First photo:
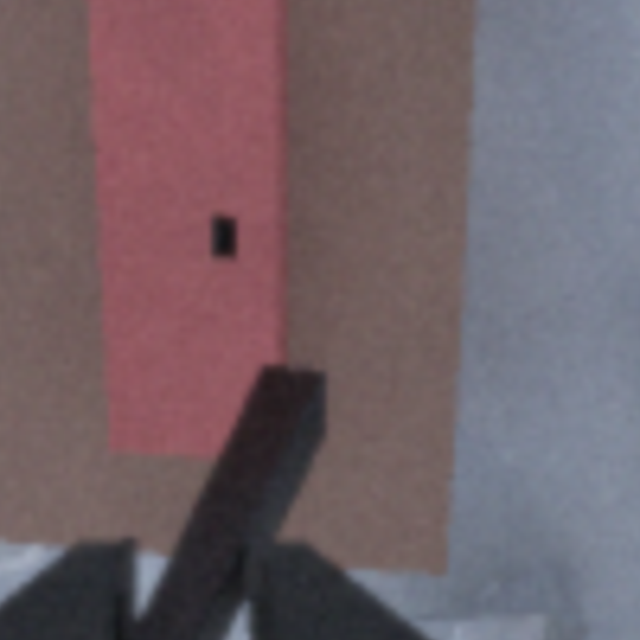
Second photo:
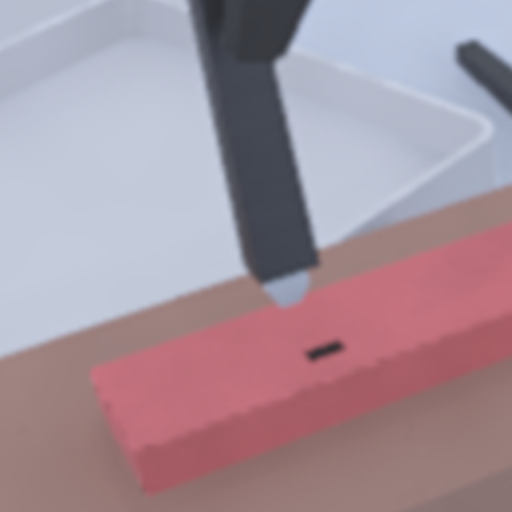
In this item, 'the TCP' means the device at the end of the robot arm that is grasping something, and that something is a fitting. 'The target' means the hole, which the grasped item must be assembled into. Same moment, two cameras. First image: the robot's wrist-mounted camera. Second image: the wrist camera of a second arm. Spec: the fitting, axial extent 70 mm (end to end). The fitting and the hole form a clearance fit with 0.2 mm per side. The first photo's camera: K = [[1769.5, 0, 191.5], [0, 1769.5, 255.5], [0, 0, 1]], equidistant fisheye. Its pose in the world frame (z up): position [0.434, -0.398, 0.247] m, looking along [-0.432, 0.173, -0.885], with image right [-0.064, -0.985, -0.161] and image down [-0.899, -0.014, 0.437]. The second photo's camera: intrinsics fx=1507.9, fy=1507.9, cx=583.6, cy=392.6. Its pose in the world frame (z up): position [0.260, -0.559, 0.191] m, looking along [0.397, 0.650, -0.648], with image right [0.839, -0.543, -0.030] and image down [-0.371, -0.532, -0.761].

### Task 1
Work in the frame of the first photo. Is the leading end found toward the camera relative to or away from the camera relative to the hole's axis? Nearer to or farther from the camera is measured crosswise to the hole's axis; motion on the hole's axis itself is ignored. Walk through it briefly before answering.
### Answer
The first photo: leading end at (305, 376), hole at (224, 238)
The second photo: leading end at (290, 302), hole at (324, 350)
Let g be the gap along the axis, d the offset away from the first photo's camera, and s the offset to the right in the first photo
s ≈ 15.4 mm
In the first photo it looks 13.5 mm out along the axis: 0.45 g + 0.89 d - 0.06 s = 13.5
In the second photo it looks 8.3 mm out along the axis: 0.79 g - 0.03 d - 0.61 s = 8.3
Solving: g = 22.6 mm, d = 4.8 mm
So: Away
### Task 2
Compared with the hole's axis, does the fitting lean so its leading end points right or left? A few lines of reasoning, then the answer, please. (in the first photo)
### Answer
Leading end at (305, 376)
50 mm back along its center line: (196, 601)
If it were straight, that would be at (254, 612)
The difference has a component of 59.0 px left
At about 9.51 px/mm, that's 59.0 / 9.51 = 6.2 mm
Its back end leans asin(6.2 / 50) = 7° that way, so its leading end points right
So: Right
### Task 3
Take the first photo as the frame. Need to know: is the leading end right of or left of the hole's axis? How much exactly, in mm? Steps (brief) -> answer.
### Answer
Leading end at (305, 376), hole at (224, 238)
Gap along the axis ≈ 22.6 mm
Pushed straight in, it lands at (322, 296)
Its miss has a component of 110.6 px right
Scale that way ≈ 7.17 px/mm
Offset = 110.6 / 7.17 = 15.4 mm
So: Right, 15.4 mm
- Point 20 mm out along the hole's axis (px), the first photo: (201, 304)
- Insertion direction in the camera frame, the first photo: [0.16, -0.44, 0.88]
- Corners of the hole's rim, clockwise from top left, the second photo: (303, 352), (339, 339), (346, 349), (310, 362)
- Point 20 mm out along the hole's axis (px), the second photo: (307, 256)
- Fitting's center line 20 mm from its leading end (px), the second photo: (264, 186)
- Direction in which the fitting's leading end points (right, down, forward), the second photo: [0.08, 0.83, 0.56]
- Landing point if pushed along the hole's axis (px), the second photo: (311, 411)
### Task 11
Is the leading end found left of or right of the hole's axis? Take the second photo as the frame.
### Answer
Left
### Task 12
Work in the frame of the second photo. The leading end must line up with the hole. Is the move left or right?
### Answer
Right
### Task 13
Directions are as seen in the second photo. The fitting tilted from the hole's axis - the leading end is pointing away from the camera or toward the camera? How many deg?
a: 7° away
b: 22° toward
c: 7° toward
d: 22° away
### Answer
c
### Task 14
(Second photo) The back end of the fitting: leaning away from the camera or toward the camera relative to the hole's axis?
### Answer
Away
